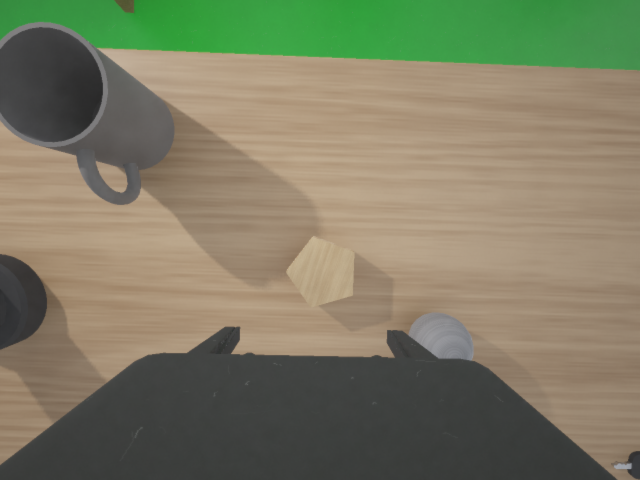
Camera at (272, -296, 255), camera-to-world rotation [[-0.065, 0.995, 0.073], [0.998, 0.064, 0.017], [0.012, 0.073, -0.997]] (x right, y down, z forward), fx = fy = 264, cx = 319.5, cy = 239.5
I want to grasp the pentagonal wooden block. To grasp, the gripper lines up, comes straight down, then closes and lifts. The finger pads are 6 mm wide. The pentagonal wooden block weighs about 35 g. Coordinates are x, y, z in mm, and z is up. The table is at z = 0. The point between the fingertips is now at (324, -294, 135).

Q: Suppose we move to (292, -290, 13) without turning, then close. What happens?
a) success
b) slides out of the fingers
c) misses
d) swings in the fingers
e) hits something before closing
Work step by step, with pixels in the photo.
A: Open fingertips: (285, 242) and (359, 244)
Their height above the table: 13 mm
Way in: clear.
The fingers overlap it by 9 mm from their tips.
They meet a corner or a slope.
That's too steep for friction to hold.
Answer: b

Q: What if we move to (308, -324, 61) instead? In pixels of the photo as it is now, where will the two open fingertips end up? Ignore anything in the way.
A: (230, 266) and (322, 268)

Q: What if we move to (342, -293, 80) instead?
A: (264, 322) and (364, 324)
